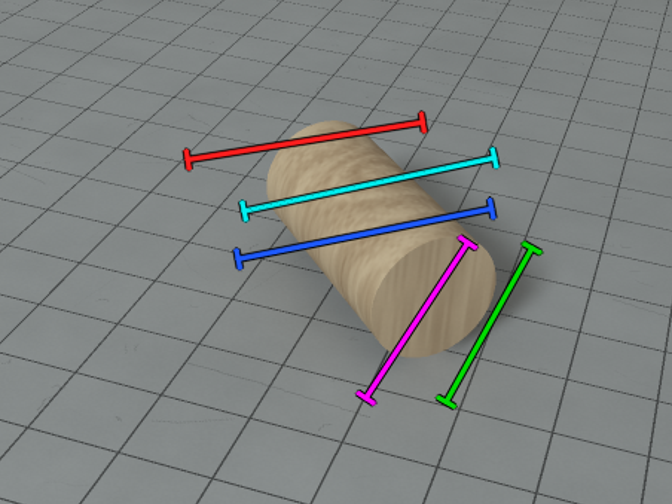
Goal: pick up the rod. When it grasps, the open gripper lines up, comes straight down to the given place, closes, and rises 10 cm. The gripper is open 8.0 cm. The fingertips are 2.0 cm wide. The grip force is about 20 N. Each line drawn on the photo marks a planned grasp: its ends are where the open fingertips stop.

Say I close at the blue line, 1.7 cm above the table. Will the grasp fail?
No.
